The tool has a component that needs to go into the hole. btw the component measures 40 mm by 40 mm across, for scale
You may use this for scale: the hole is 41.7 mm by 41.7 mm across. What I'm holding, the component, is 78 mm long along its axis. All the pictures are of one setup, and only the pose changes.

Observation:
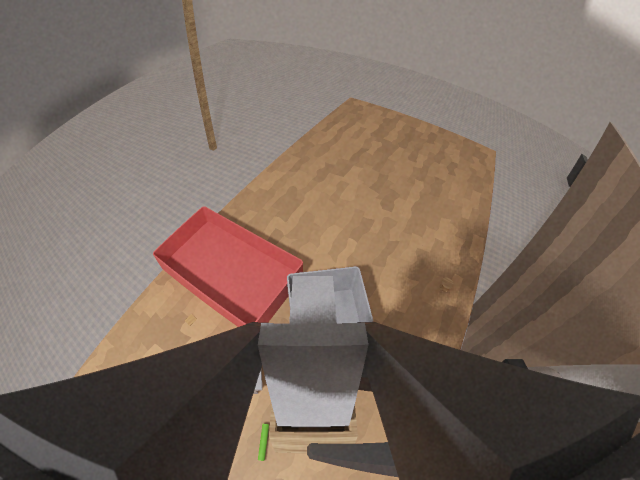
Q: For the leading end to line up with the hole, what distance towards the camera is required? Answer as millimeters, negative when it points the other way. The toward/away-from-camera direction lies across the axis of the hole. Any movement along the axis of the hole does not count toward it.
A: 0.0
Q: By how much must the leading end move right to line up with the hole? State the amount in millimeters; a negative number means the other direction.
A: 0.0
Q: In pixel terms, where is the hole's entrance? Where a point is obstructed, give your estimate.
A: (313, 400)

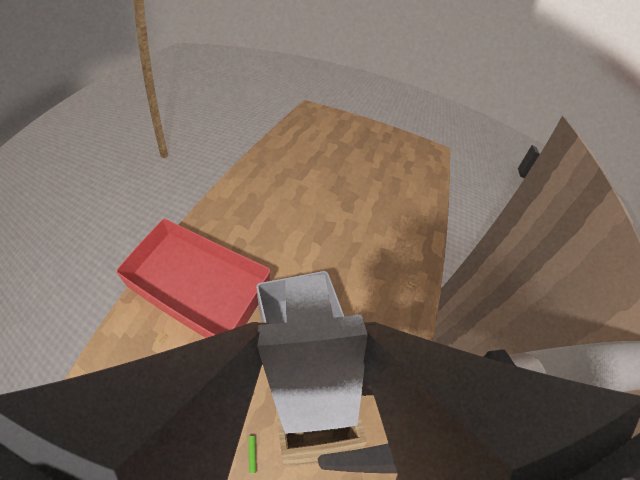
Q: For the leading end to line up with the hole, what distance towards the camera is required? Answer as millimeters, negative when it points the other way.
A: +2.3
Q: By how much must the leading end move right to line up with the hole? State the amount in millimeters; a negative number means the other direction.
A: +0.6
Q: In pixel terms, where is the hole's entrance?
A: (317, 412)

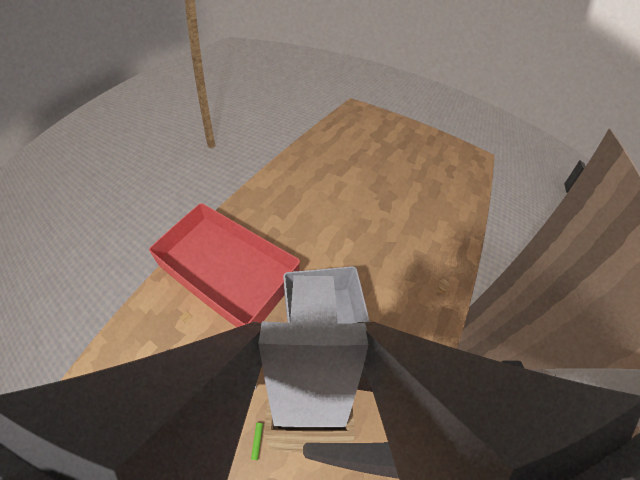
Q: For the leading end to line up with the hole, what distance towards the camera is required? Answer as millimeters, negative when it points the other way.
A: 0.0
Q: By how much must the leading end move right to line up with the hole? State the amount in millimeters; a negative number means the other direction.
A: 0.0
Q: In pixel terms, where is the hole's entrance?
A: (310, 398)

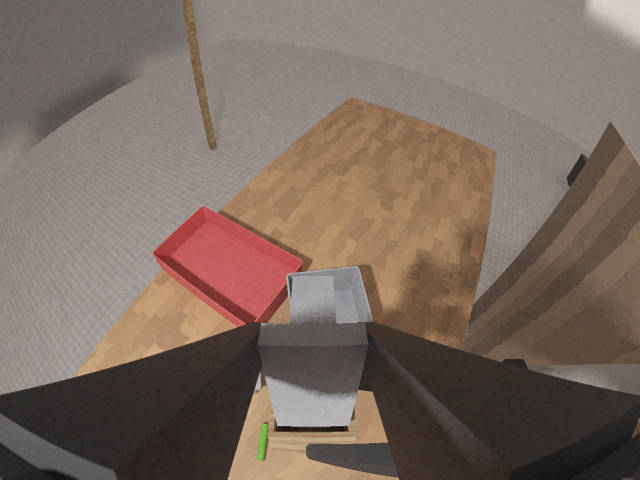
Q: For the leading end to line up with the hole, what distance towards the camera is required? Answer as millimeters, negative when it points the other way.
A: +0.5
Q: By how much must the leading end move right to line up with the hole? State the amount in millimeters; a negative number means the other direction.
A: -0.7
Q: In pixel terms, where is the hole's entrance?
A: (312, 400)

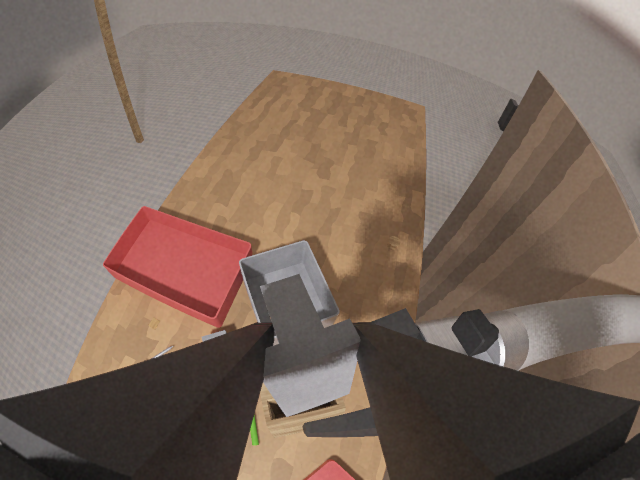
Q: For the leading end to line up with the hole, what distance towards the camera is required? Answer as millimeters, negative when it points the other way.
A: -2.0
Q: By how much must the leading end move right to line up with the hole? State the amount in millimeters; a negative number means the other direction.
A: -6.4
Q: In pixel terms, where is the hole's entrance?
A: (297, 383)

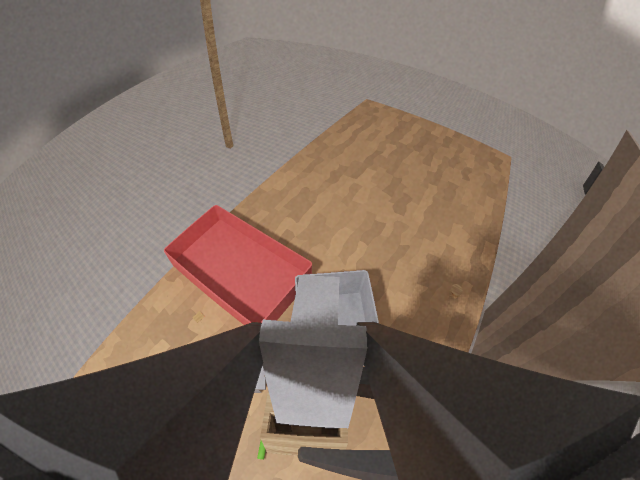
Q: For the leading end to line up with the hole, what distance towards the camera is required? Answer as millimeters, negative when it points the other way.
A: +1.3
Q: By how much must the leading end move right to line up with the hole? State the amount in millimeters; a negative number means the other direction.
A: -5.2
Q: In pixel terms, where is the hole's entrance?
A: (306, 404)
